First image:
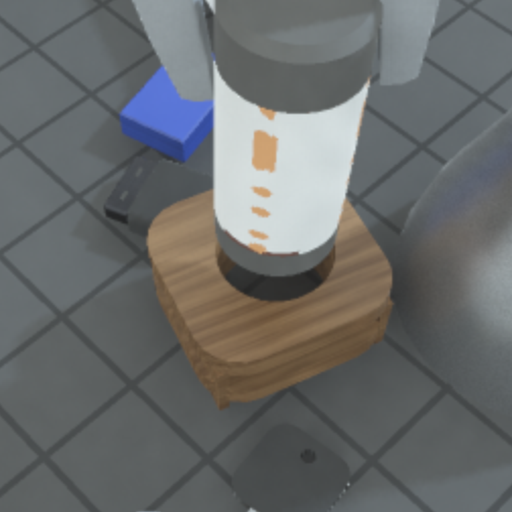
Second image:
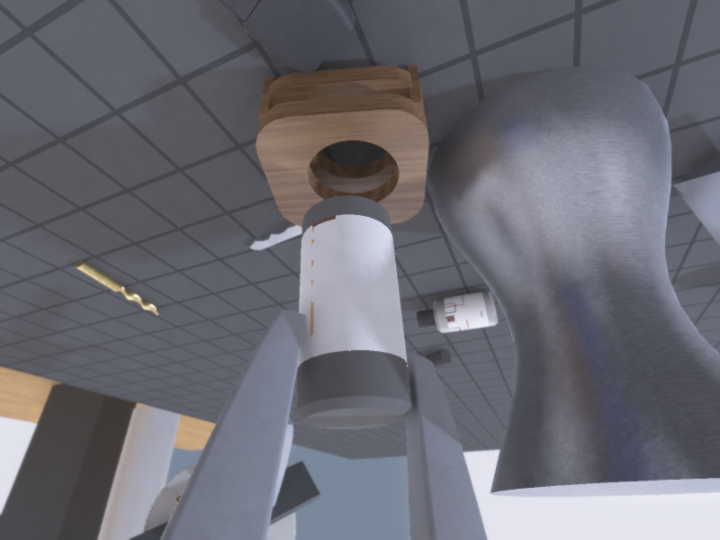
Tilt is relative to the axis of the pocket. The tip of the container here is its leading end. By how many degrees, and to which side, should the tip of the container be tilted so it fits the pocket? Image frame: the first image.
2° to the right
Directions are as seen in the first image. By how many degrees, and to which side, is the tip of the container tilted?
2° to the left
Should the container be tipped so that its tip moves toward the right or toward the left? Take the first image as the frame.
Its tip should move toward the right.
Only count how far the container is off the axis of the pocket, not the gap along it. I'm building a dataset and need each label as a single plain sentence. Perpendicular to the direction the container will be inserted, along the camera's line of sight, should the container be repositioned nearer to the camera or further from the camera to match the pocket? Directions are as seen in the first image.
It should be repositioned further from the camera.
